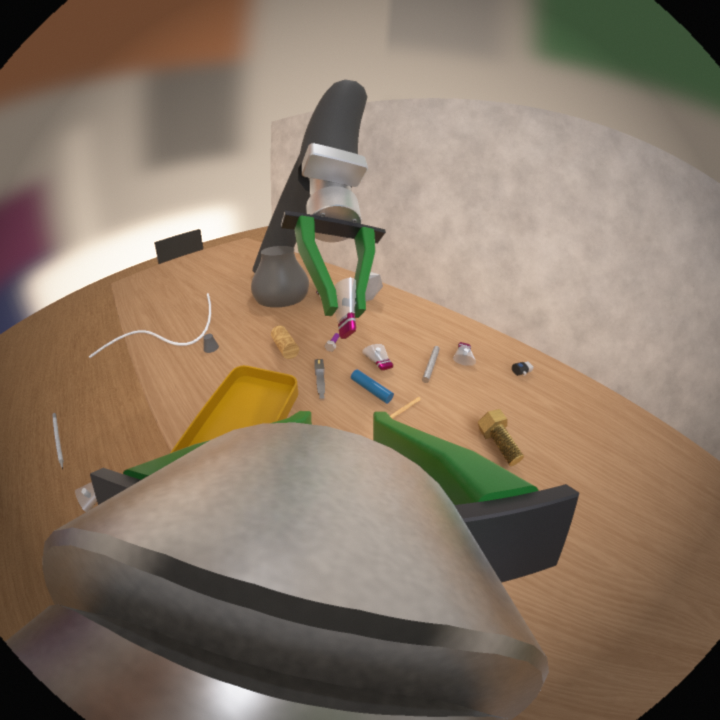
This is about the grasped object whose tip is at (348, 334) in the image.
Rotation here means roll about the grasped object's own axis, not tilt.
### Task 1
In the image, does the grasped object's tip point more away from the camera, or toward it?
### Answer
toward
